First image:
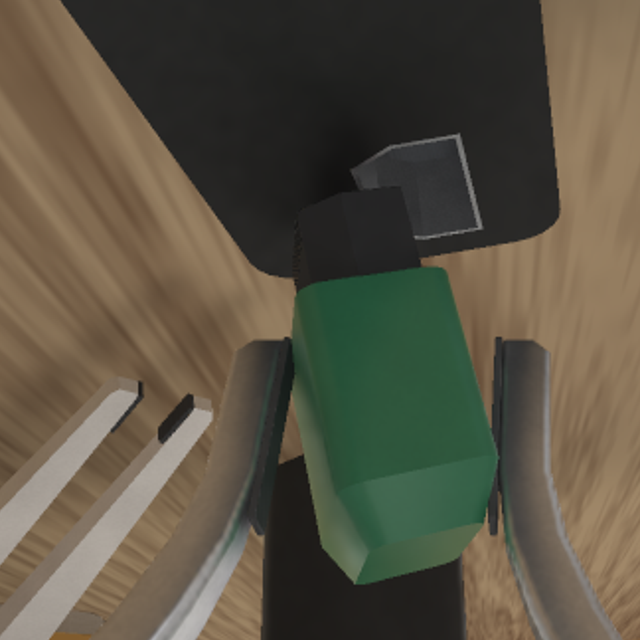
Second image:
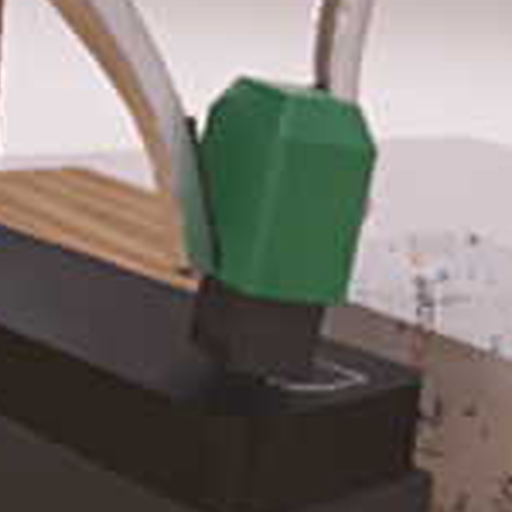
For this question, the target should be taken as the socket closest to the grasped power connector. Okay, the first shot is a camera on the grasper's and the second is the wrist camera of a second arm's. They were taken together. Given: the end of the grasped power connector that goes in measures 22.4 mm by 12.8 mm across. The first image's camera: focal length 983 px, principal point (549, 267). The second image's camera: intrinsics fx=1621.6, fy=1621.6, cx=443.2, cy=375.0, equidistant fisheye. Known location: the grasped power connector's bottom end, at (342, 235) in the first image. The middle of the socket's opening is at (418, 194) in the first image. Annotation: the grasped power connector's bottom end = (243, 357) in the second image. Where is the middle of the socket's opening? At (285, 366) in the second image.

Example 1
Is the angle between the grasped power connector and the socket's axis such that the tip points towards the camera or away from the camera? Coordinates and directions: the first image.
Towards

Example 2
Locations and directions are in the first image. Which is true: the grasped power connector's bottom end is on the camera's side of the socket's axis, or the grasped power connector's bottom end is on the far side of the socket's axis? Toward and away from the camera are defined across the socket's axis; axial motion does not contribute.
Far side

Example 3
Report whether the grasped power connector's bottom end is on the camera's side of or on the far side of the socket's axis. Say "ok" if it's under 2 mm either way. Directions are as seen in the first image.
Far side

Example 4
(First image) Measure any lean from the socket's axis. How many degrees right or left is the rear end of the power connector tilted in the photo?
7° right.

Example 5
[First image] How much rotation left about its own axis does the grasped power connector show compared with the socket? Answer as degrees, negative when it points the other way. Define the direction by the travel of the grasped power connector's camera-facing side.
-18

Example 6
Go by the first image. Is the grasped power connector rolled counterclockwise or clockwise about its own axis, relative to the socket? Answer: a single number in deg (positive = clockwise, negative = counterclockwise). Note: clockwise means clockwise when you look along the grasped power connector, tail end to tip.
18

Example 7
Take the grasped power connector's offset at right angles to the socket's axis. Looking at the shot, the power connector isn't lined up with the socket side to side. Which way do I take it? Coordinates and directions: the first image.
Right

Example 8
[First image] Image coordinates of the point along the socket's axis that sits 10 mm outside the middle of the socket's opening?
(426, 259)

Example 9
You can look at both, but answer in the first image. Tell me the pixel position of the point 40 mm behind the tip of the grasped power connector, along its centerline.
(410, 529)

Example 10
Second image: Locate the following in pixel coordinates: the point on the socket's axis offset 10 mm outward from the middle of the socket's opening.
(289, 307)

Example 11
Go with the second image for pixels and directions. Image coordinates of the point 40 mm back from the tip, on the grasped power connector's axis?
(295, 108)

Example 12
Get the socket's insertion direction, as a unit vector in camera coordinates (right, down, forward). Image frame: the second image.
[-0.10, 0.95, 0.29]

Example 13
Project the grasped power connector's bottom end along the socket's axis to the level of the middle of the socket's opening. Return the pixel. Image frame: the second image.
(241, 379)

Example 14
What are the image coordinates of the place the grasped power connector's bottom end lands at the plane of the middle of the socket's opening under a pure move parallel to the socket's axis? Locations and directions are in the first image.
(340, 212)

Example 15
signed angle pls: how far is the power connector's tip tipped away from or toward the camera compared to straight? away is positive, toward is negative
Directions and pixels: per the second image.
-3°
